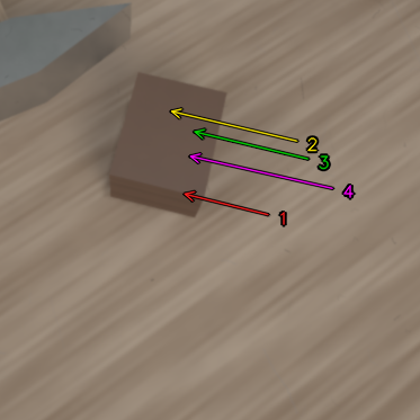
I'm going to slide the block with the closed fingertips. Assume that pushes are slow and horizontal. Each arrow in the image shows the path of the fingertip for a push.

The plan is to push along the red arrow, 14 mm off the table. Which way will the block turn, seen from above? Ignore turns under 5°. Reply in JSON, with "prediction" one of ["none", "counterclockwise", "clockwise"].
{"prediction": "clockwise"}
